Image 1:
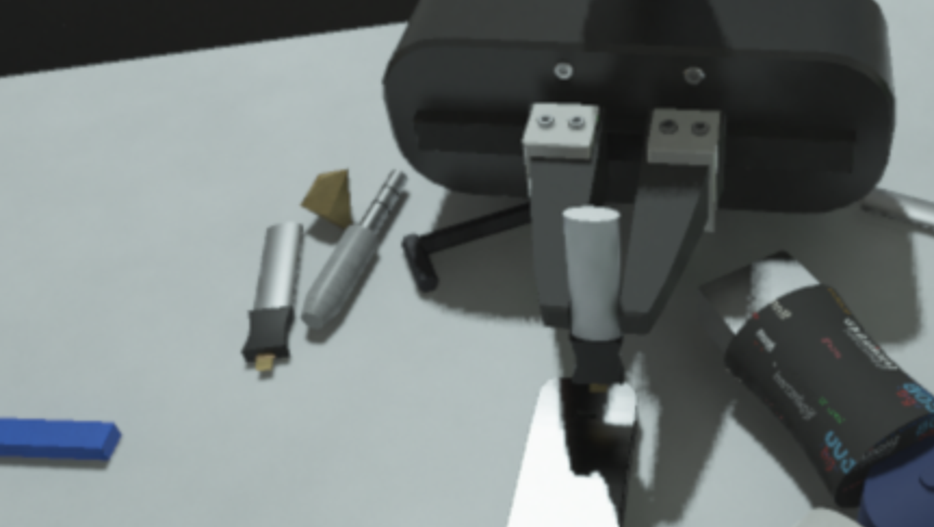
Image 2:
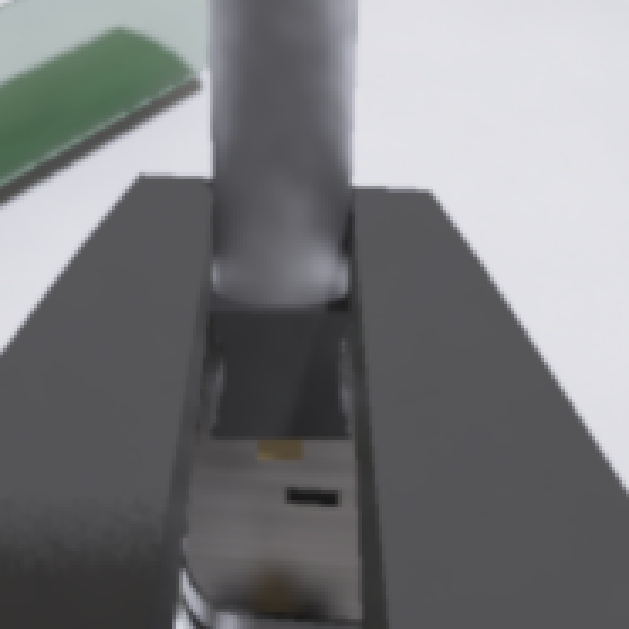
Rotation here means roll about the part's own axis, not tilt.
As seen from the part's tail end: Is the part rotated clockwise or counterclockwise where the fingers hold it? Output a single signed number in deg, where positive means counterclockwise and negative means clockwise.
+3
